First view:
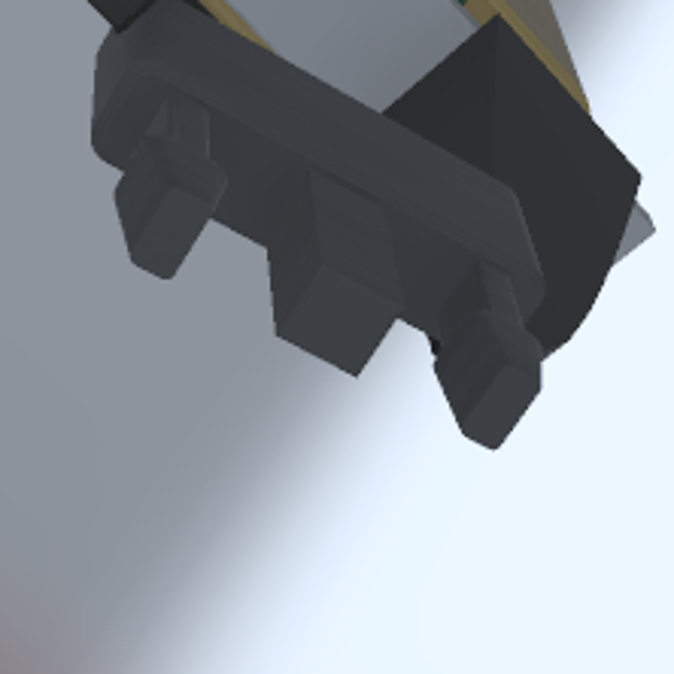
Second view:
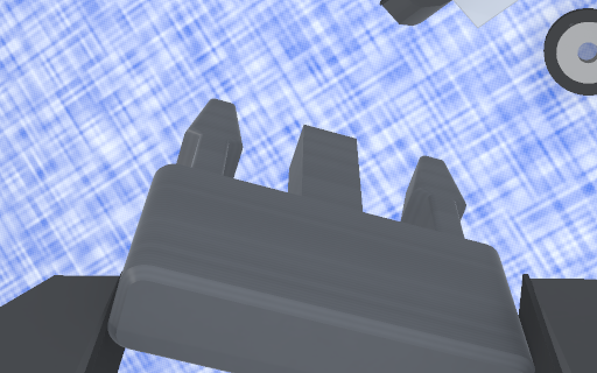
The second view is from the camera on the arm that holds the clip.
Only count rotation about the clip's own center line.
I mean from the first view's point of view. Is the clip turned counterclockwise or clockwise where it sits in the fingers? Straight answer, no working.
Counterclockwise
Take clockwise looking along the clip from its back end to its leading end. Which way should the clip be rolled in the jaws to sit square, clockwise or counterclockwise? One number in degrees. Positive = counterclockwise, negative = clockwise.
17
